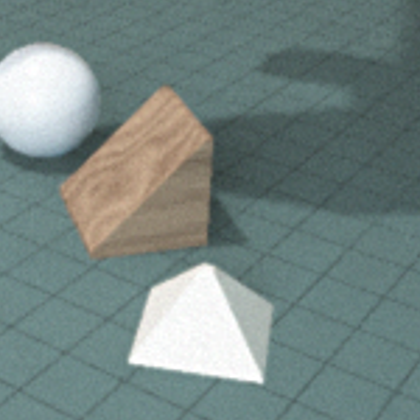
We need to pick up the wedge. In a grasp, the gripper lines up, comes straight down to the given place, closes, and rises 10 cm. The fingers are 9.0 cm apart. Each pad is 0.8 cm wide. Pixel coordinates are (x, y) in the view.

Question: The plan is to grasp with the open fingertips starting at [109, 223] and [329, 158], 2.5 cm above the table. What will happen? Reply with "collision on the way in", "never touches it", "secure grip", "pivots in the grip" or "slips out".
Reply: never touches it
